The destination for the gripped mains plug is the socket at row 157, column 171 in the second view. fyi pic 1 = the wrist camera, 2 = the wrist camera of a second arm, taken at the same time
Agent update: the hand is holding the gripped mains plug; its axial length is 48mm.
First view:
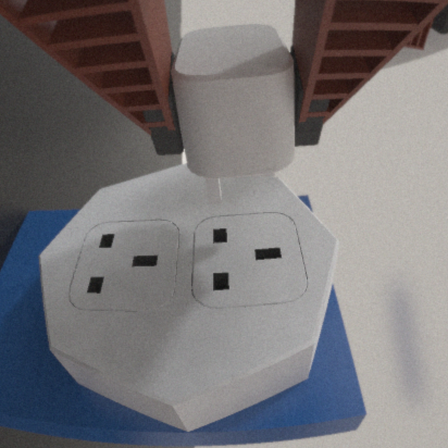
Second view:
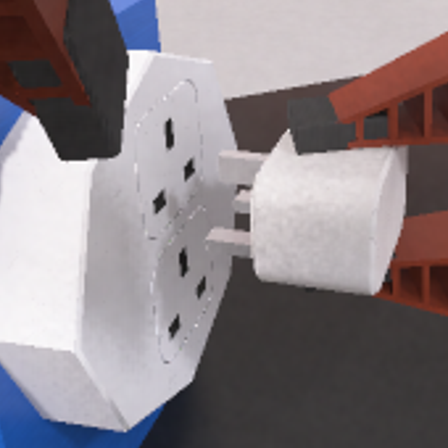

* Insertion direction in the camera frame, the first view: [0.04, 0.84, 0.54]
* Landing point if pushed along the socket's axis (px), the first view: (244, 222)
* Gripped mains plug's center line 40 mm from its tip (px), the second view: (362, 206)
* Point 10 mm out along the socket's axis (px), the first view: (245, 236)
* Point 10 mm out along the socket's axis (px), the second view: (203, 160)
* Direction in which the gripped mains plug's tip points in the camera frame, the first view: [0.06, 0.84, 0.54]
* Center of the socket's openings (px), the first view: (247, 255)
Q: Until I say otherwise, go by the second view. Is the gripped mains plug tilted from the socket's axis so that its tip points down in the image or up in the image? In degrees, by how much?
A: Up, 1 degree
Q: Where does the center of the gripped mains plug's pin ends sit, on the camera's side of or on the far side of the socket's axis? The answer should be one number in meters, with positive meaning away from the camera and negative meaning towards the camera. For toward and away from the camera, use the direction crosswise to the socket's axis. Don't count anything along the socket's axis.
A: -0.0154
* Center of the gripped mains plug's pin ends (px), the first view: (241, 176)
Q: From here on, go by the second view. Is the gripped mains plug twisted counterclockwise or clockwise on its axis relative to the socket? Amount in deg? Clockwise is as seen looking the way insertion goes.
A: 0 degrees
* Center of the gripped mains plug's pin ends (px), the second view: (221, 189)
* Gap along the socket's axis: 0.0225 m
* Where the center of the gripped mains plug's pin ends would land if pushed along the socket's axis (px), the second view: (146, 182)
